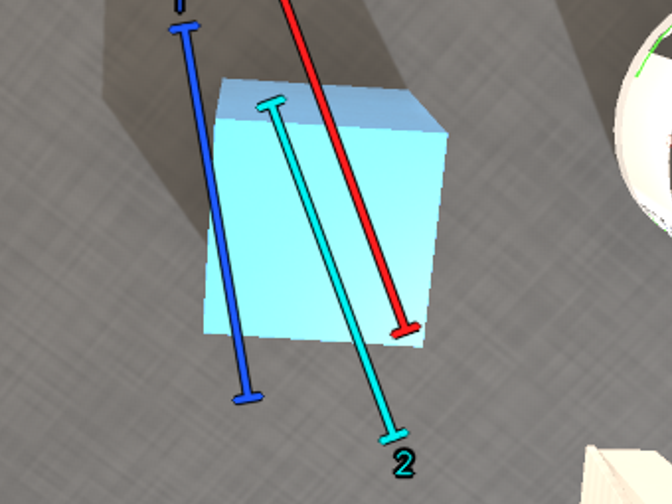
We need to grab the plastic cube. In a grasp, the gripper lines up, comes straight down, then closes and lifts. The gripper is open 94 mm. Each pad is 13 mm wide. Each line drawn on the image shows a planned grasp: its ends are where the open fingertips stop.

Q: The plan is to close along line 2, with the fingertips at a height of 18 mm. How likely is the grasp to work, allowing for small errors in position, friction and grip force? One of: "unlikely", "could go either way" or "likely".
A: unlikely
